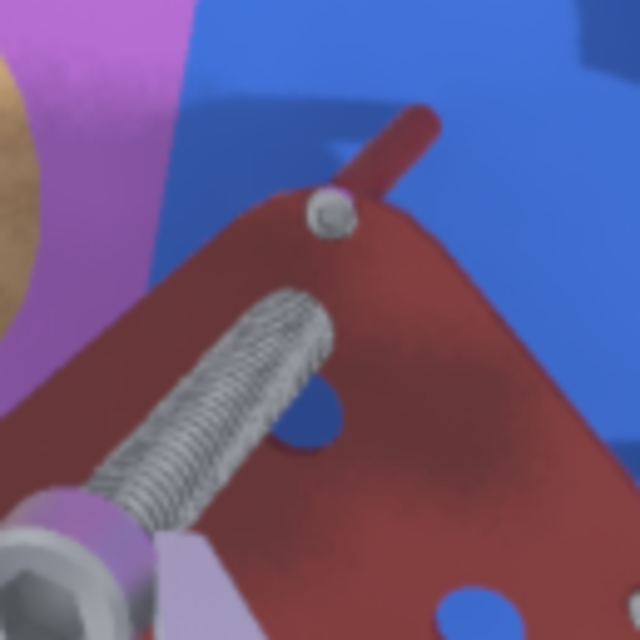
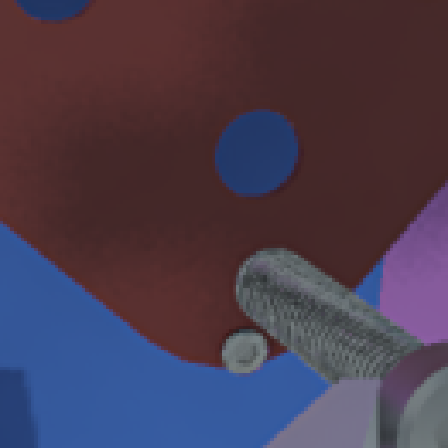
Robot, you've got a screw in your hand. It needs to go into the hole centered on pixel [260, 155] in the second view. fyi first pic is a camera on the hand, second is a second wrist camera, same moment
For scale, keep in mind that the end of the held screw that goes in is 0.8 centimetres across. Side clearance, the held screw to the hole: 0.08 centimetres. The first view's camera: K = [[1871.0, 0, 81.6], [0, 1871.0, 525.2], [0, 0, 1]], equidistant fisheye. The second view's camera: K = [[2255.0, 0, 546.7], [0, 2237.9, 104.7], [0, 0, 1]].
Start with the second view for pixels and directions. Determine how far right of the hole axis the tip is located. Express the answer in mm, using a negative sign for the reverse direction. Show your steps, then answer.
Tip at [271, 284], hole at [260, 155]
Gap along the axis ≈ 8.2 mm
Pushed straight in, it lands at [248, 267]
Its miss has a component of 13.6 px left
Scale that way ≈ 9.24 px/mm
Offset = 13.6 / 9.24 = 1.5 mm
Final answer: -1.5
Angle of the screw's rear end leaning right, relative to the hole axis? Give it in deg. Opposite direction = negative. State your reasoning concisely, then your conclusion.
Tip at [271, 284]
30 mm back along its center line: [367, 356]
If it were straight, that would be at [367, 356]
The difference has a component of 0.0 px right
At about 10.59 px/mm, that's 0.0 / 10.59 = 0.0 mm
Its rear end leans asin(0.0 / 30) = 0° that way
Final answer: 0
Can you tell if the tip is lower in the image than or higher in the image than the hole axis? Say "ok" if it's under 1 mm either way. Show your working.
Tip at [271, 284], hole at [260, 155]
Gap along the axis ≈ 8.2 mm
Pushed straight in, it lands at [248, 267]
Its miss has a component of 111.1 px down in the image
Scale that way ≈ 9.24 px/mm
Offset = 111.1 / 9.24 = 12.0 mm
Final answer: lower
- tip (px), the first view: [292, 329]
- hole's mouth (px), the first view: [295, 412]
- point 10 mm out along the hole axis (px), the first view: [264, 452]
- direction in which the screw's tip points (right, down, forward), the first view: [0.39, -0.43, 0.81]
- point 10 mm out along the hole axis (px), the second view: [288, 171]
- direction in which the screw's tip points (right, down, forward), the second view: [-0.40, -0.15, 0.91]
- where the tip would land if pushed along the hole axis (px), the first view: [318, 299]
